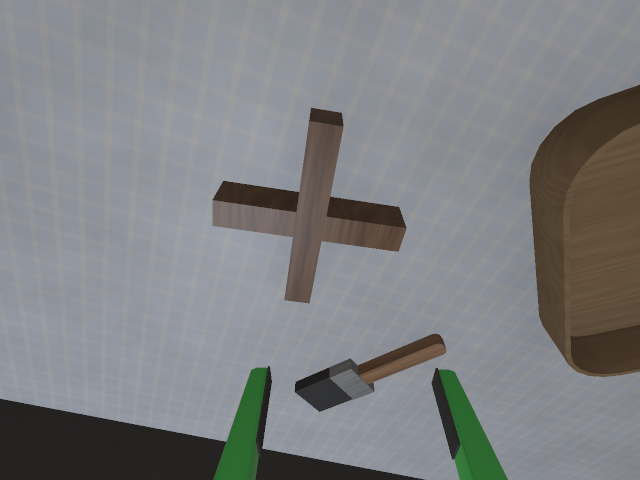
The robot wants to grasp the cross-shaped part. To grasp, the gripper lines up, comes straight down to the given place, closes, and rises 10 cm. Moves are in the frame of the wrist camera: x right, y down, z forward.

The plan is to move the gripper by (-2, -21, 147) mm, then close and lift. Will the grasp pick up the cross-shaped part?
No.

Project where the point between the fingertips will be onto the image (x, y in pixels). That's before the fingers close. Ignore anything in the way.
(333, 278)

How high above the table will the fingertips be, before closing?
19 mm

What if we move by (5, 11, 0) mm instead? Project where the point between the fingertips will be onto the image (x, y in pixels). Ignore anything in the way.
(365, 404)

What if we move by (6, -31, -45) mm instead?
(391, 318)
